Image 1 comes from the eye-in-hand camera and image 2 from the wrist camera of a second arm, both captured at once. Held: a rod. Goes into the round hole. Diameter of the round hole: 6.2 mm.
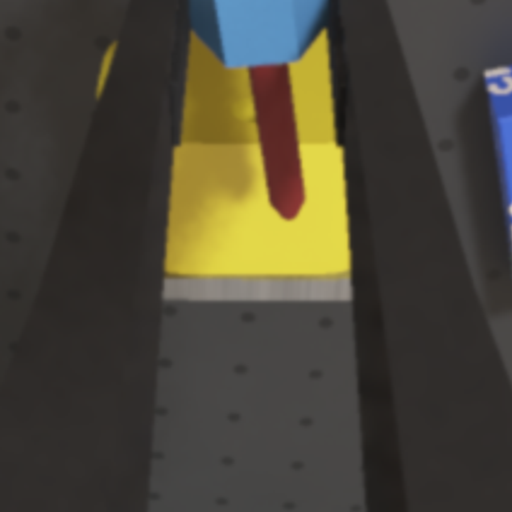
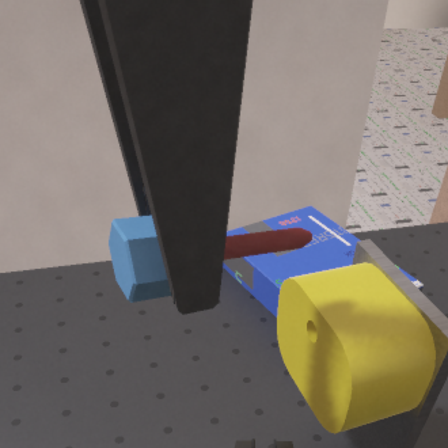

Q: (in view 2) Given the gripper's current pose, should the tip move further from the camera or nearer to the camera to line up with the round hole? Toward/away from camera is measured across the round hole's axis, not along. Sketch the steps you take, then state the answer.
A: View 2: tip at (309, 236), round hole at (311, 331)
View 1: tip at (289, 214), round hole at (252, 109)
Let g be the gap along the axis, d the offset away from view 2's camera, and s the offset downward in view 2
s ≈ -23.2 mm
In view 2 it looks -4.4 mm out along the axis: 0.91 g + 0.4 d + 0.04 s = -4.4
In view 1 it looks 4.7 mm across the axis (right is positive): 0.78 d - 0.63 s = 4.7
Solving: g = 1.8 mm, d = -12.7 mm
Final answer: Further

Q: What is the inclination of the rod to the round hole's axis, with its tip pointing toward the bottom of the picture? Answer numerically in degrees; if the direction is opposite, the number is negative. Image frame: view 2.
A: 1

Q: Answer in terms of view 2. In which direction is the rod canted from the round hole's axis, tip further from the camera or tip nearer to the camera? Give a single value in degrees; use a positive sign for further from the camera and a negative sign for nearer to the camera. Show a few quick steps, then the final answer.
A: Tip at (309, 236)
30 mm back along its center line: (193, 252)
If it were straight, that would be at (187, 258)
The difference has a component of 5.4 px nearer to the camera
At about 1.1 px/mm, that's 5.4 / 1.1 = 4.9 mm
Its back end leans asin(4.9 / 30) = 9° that way, so its tip points further from the camera
Final answer: 9
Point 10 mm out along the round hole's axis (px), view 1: (253, 52)
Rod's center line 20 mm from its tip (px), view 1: (273, 99)
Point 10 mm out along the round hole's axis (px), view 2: (278, 339)
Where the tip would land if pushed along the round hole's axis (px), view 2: (316, 235)
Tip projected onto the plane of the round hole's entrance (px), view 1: (289, 224)

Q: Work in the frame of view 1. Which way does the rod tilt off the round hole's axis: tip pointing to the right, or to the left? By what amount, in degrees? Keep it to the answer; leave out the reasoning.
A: 7° right

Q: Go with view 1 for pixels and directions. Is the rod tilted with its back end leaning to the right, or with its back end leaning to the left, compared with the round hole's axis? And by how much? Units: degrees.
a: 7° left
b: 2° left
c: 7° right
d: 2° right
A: a
